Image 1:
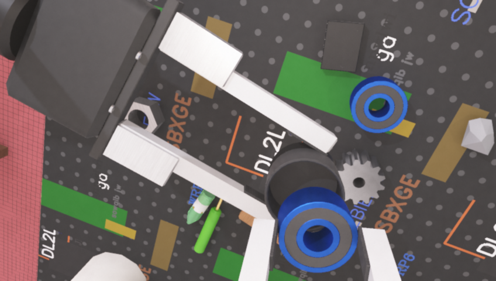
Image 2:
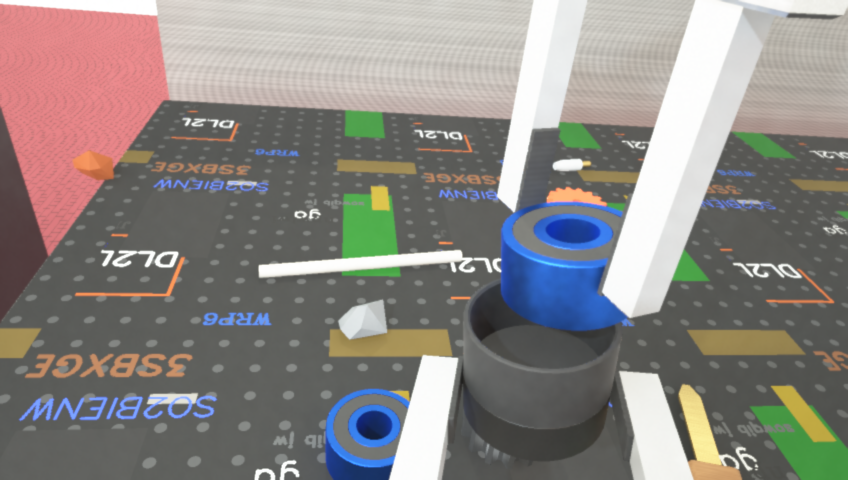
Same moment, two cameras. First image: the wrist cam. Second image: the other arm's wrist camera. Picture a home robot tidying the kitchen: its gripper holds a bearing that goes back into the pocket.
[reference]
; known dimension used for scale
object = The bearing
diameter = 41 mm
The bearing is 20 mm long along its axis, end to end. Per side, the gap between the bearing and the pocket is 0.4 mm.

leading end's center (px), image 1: x=313, y=219
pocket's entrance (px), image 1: x=304, y=196
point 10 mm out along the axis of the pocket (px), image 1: x=304, y=204
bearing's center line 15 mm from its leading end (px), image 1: x=316, y=233
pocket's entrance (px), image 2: x=541, y=316
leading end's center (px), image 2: x=568, y=289
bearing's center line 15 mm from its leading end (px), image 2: x=571, y=246
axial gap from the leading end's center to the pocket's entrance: 1.7 mm
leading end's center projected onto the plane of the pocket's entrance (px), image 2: x=567, y=294
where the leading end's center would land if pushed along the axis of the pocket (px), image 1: x=313, y=218
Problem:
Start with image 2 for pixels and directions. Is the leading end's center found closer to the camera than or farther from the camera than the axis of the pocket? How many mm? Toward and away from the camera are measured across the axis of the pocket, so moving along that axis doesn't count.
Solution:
12.8 mm farther
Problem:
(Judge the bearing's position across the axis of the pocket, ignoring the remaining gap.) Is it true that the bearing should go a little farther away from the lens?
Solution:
No
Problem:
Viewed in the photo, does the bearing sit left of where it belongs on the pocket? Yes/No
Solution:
No
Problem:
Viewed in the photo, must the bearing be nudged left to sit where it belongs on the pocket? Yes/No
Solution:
Yes
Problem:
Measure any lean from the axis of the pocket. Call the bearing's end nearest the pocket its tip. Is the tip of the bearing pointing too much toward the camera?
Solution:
Yes
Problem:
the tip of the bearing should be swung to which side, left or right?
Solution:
left
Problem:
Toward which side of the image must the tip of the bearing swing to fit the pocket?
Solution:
Left
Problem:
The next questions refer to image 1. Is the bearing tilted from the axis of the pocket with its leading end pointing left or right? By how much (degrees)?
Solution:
3° left
